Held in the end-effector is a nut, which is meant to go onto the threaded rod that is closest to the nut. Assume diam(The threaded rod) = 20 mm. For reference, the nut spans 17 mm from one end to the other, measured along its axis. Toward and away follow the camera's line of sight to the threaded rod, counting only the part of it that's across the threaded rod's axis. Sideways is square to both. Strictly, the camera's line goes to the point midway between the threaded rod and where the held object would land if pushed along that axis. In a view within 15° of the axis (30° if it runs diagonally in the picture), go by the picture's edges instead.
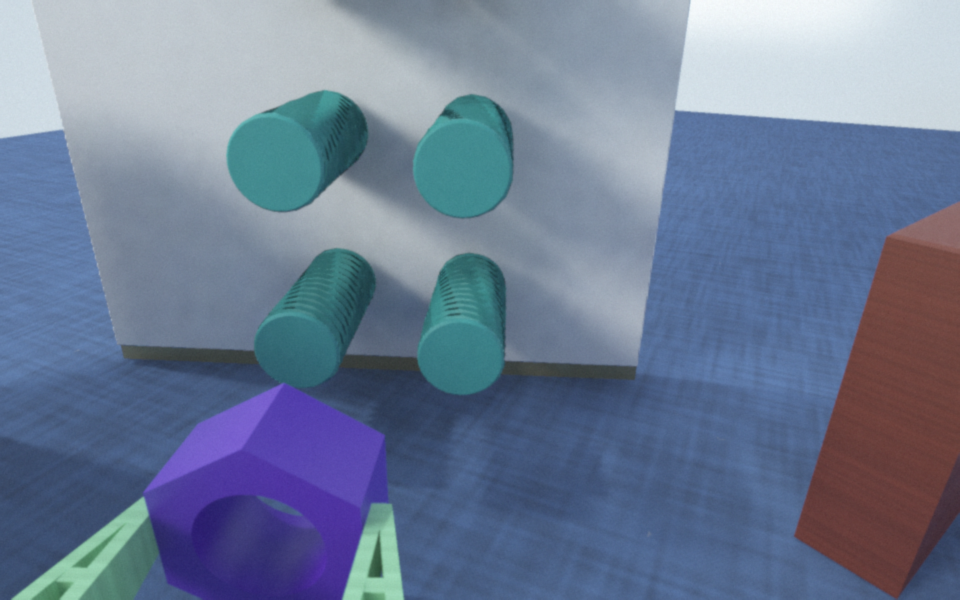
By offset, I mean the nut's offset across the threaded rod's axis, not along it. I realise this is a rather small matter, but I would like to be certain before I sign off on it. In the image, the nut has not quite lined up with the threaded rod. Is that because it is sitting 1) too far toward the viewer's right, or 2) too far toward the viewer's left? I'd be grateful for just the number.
1

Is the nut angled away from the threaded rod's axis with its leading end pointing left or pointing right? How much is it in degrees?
0.8 deg right

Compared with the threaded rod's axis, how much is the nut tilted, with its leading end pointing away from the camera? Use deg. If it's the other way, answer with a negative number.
-1.3
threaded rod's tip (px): (295, 352)
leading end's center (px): (297, 471)
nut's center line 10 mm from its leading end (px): (276, 513)
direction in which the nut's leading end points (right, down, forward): [0.07, -0.42, 0.90]
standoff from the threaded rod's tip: 0.0334 m
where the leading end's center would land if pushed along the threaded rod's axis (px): (343, 372)
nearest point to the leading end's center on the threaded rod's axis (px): (234, 447)
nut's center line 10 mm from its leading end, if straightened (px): (277, 513)
